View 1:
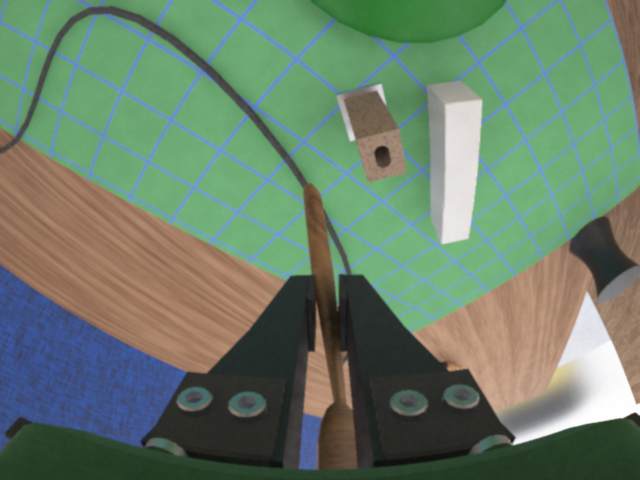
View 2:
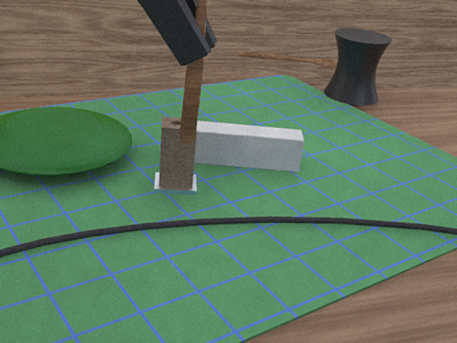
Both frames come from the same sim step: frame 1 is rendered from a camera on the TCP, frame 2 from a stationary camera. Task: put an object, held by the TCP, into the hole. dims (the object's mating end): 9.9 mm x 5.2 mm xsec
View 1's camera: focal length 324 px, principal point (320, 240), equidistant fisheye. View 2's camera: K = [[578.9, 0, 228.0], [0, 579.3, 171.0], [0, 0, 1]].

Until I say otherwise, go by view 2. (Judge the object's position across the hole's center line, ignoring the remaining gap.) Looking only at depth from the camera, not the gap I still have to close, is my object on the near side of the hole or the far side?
It's on the near side.
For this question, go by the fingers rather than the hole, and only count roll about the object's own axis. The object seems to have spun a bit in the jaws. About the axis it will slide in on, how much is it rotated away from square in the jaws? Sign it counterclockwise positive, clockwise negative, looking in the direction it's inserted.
32°
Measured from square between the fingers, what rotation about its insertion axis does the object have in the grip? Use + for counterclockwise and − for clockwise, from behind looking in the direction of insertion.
32°
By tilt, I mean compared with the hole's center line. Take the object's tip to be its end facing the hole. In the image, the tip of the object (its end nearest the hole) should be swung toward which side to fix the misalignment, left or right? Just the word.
right
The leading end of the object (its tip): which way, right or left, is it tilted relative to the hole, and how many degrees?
Left, 2°
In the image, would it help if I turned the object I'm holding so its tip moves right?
Yes
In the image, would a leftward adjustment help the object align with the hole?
Yes
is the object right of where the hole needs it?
yes
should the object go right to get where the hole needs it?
no
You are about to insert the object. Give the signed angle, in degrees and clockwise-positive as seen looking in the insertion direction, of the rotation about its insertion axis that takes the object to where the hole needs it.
+16°
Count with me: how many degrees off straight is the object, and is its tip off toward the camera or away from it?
2 degrees, toward the camera.
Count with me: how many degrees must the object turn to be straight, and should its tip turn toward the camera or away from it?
2 degrees, away from the camera.
